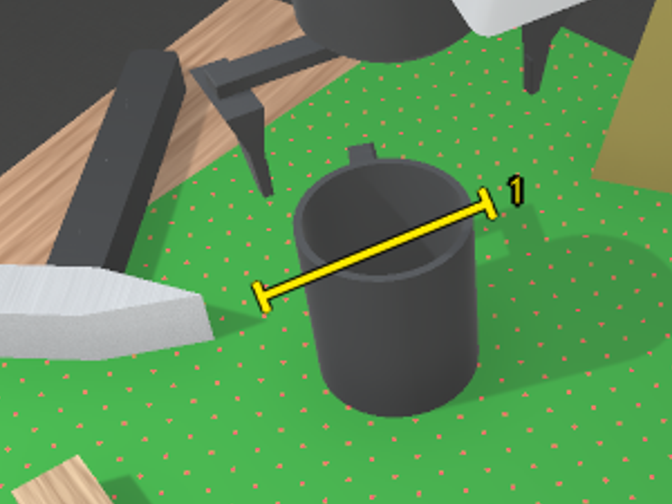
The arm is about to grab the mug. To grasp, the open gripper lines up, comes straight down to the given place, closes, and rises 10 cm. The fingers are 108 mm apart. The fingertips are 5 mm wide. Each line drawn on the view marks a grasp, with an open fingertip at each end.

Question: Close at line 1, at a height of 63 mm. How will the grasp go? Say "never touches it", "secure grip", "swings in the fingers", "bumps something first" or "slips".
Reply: secure grip
